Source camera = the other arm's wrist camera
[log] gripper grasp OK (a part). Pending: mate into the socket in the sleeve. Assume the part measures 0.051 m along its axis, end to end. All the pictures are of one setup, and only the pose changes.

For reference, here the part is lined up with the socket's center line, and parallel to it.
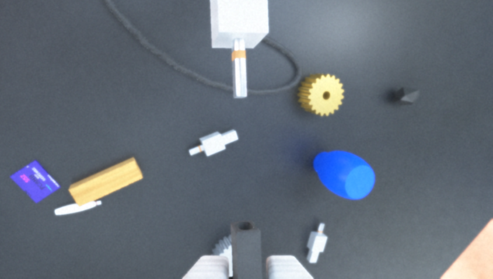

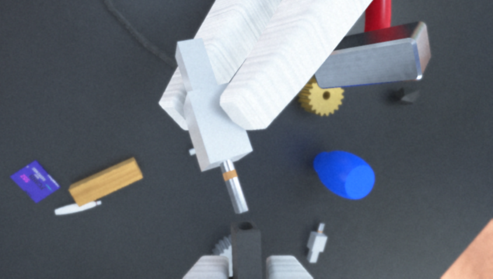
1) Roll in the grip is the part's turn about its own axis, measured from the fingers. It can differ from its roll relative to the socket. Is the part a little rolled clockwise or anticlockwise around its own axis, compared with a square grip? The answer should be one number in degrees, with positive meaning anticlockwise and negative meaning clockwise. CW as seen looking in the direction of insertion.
-28.7
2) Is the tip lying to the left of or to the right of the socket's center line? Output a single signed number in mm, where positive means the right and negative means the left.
-0.7
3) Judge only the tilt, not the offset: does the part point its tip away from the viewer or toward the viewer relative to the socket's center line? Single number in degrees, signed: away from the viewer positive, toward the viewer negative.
-10.8
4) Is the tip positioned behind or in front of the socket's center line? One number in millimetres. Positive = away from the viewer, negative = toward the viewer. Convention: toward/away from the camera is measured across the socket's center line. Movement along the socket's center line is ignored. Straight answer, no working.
4.2
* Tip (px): [241, 211]
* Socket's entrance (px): [244, 225]
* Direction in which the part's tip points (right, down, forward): [0.32, 0.94, -0.15]

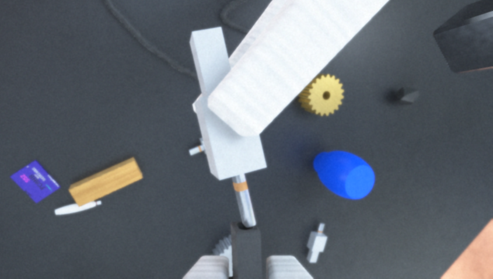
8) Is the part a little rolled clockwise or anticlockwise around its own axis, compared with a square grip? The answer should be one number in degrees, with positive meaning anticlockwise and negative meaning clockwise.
-3.4
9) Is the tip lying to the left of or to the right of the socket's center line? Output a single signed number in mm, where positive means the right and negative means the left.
1.2
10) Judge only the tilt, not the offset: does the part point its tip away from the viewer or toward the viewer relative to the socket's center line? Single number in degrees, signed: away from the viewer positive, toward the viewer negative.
0.7
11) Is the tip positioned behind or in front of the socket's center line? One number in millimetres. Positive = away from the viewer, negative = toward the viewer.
0.2
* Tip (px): [249, 223]
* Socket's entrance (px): [244, 225]
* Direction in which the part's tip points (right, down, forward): [0.23, 0.97, 0.04]

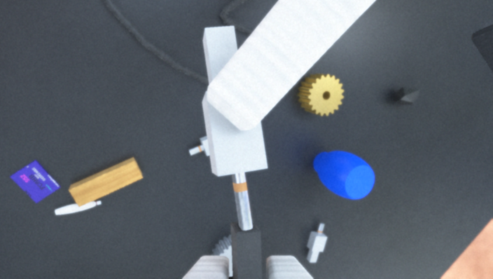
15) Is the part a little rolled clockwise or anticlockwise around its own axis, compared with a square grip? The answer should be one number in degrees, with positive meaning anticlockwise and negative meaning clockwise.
2.1
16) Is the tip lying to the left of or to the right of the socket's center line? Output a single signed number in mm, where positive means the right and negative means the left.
0.3
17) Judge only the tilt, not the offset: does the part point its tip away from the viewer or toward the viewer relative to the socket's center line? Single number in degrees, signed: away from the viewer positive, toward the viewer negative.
-3.9
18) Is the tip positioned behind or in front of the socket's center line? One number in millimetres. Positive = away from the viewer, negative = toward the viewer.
-2.8
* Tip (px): [245, 227]
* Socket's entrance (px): [244, 225]
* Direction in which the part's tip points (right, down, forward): [0.15, 0.99, -0.04]

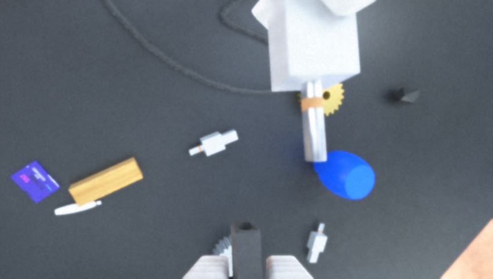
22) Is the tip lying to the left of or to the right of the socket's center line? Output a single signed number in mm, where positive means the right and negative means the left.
16.1
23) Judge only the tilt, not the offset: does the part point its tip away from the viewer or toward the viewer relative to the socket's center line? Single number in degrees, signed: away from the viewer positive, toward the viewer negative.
-3.6
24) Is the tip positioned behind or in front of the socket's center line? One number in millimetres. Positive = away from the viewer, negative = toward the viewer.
-23.9
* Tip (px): [315, 160]
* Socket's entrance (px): [244, 225]
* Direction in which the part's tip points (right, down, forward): [0.06, 1.00, -0.04]

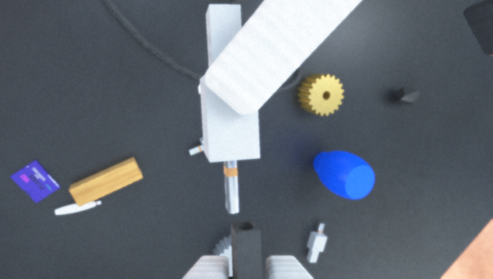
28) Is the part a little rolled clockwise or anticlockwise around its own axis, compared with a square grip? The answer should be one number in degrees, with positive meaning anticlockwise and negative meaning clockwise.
0.0
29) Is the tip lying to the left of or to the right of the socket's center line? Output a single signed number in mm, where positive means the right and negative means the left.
-3.1
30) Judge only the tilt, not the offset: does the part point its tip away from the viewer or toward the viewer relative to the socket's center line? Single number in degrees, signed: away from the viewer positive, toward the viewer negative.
4.2
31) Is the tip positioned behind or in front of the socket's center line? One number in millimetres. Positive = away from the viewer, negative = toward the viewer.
-0.6
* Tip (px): [232, 209]
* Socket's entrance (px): [244, 225]
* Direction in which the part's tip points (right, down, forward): [0.04, 0.99, 0.10]

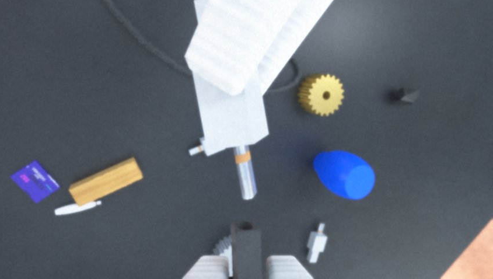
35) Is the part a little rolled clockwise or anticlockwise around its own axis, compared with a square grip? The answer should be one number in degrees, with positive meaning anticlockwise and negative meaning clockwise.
-9.6
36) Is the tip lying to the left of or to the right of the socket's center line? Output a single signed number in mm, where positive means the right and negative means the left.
1.6
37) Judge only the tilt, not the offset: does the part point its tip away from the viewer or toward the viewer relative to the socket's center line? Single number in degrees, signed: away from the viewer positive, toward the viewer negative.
3.4
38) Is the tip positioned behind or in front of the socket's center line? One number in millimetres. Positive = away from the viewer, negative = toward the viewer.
0.3
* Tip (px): [249, 195]
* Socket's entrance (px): [244, 225]
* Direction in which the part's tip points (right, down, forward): [0.17, 0.98, 0.09]

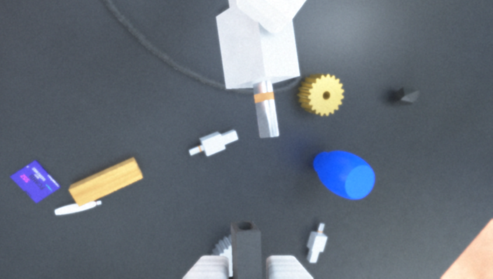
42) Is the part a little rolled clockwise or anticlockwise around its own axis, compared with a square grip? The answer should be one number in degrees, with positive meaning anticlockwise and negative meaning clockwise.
26.9
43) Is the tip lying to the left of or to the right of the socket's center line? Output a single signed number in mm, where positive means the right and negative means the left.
7.4
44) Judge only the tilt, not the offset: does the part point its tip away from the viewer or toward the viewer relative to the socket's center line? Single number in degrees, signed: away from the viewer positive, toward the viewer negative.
-0.9
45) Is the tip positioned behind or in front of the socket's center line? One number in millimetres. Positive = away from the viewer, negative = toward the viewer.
1.5
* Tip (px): [269, 136]
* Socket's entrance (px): [244, 225]
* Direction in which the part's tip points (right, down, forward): [0.14, 0.99, 0.01]
